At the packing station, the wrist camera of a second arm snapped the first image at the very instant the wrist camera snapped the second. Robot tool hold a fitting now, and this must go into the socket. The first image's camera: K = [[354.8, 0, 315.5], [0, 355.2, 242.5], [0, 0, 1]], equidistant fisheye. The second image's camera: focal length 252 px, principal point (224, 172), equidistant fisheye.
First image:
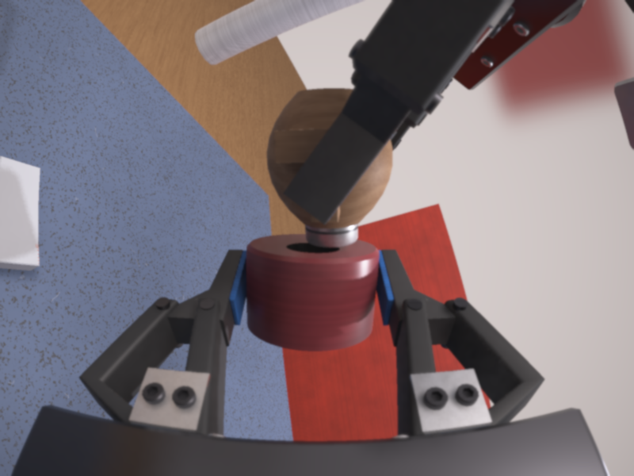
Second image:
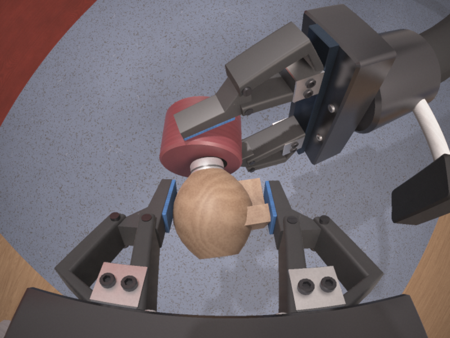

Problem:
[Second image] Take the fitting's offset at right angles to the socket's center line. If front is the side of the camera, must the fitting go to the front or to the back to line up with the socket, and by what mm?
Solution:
To the back, 6 mm.
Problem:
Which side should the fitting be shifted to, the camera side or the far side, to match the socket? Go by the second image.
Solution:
The far side, 6 mm.
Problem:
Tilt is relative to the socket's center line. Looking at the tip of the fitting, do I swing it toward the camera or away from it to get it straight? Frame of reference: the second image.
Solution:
Away
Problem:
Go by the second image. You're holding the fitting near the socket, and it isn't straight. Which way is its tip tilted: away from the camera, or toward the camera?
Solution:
toward
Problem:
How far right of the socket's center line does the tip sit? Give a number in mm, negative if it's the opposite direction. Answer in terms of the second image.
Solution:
-3
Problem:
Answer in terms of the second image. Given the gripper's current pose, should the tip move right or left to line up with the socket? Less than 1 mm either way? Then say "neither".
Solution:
Right
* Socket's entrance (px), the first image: (313, 247)
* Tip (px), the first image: (331, 239)
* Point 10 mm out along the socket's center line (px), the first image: (314, 218)
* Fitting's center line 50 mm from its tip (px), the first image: (327, 91)
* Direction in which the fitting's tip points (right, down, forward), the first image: [0.03, 0.95, 0.32]
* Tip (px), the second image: (206, 163)
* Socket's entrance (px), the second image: (211, 163)
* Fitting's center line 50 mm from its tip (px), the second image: (218, 256)
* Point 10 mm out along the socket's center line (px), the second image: (210, 179)
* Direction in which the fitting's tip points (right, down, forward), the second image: [-0.14, -0.93, 0.34]
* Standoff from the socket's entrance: 3 mm
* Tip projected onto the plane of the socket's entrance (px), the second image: (206, 158)
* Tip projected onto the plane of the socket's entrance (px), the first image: (331, 247)
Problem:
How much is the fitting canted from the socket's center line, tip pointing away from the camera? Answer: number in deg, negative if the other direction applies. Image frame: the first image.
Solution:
8
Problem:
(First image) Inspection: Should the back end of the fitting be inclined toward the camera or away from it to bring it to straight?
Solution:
The back end should be inclined 8° away from the camera.
